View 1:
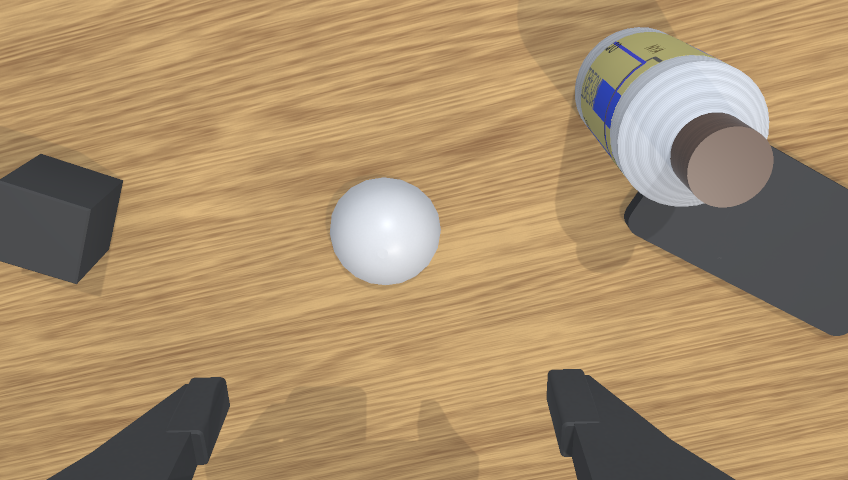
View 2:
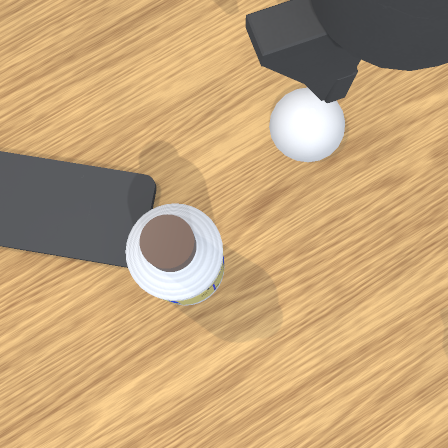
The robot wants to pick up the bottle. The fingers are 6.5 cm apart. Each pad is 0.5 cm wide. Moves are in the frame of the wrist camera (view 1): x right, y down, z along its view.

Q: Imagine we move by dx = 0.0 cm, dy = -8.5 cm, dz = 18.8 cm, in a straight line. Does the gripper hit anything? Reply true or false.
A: false

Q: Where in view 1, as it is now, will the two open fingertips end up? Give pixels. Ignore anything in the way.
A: (337, 123) and (477, 119)

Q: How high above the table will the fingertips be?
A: 1.7 cm

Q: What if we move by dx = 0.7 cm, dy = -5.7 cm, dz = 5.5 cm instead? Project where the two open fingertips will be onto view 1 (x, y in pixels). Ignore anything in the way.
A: (305, 146) and (537, 140)

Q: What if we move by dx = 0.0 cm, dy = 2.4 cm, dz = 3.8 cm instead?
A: (268, 453) and (521, 447)

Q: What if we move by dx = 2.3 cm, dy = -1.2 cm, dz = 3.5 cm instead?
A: (356, 315) and (613, 308)

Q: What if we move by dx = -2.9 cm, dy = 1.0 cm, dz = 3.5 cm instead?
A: (150, 403) and (407, 397)
